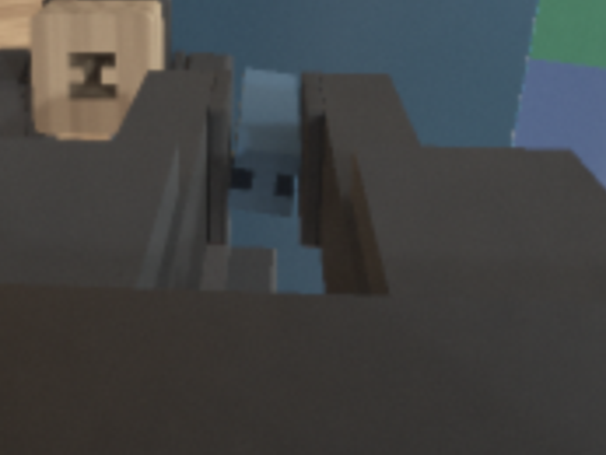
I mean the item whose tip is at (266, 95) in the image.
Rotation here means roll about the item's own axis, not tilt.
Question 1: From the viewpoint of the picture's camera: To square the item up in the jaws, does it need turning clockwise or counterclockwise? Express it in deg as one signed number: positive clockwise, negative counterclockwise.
-8
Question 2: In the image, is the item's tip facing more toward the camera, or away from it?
Away
